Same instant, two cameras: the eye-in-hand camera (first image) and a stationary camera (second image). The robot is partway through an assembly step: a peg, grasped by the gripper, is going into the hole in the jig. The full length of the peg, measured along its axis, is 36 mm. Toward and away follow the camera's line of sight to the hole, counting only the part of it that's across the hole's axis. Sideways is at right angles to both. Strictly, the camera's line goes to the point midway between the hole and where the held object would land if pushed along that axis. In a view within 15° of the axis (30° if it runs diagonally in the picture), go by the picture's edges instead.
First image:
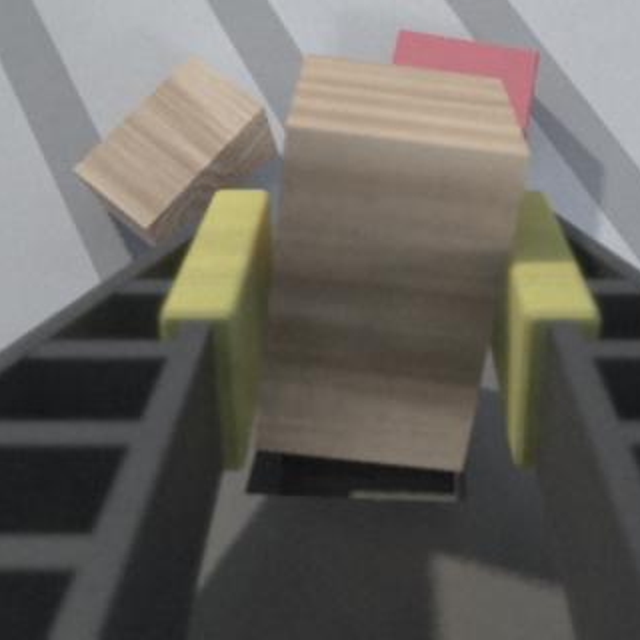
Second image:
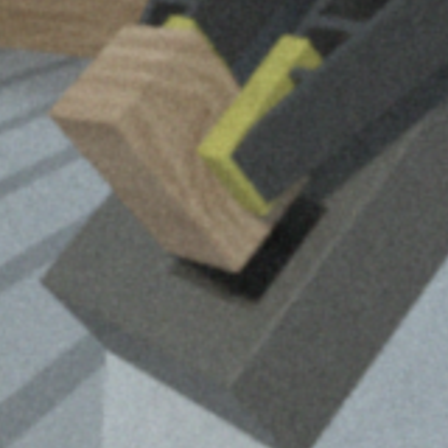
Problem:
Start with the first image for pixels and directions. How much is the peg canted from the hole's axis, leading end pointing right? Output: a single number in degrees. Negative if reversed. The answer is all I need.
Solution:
-8
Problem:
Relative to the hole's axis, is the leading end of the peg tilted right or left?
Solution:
Left
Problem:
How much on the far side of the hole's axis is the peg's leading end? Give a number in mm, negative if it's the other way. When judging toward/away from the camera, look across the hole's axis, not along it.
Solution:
-1.5
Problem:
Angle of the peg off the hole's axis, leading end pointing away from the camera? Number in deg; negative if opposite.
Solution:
3
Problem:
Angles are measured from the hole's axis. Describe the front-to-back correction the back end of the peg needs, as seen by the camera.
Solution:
Leaning away from the camera
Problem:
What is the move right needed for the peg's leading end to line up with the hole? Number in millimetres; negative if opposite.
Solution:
0.1
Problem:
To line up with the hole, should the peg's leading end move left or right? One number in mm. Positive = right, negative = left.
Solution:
0.1
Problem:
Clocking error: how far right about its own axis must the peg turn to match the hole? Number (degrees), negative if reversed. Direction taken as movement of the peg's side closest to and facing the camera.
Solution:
-3
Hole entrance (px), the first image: [362, 427]
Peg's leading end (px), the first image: [360, 393]
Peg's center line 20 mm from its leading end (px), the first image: [383, 243]
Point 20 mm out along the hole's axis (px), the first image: [360, 279]
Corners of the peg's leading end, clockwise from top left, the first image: [276, 328], [447, 348], [461, 471], [253, 448]
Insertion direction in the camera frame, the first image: [0.00, 0.94, 0.35]
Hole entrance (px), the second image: [246, 240]
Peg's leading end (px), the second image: [236, 215]
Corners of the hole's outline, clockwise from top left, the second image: [242, 175], [330, 207], [250, 313], [166, 271]
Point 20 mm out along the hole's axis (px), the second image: [191, 173]
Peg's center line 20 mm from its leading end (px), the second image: [173, 139]
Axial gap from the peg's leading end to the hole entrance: 5.9 mm
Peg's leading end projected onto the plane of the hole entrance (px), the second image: [251, 234]
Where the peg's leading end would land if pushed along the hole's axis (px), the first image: [361, 435]
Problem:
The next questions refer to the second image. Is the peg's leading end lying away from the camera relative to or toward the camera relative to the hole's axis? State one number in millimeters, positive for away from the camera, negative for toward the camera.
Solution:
0.5
